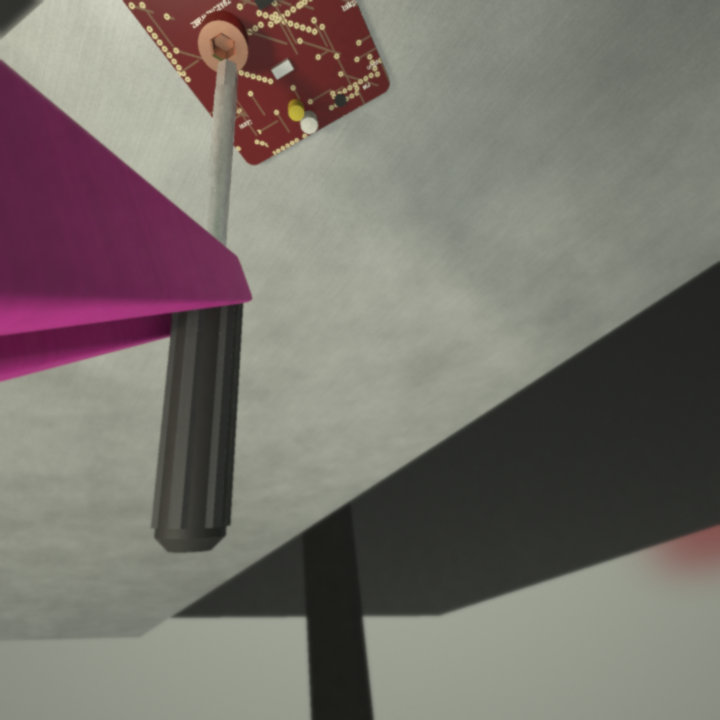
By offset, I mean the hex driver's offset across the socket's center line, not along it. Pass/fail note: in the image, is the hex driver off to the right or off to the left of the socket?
Off to the right

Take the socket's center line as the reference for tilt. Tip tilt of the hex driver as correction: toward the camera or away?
As correction, the tip should be tilted 21° away from the camera.

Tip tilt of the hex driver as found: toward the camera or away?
As found, the tip is tilted 21° toward the camera.

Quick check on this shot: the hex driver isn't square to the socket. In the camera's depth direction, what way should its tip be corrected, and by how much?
Away from the camera, 21°

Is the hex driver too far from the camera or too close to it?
Too far from the camera, by 1.9 mm.

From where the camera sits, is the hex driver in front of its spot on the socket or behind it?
behind
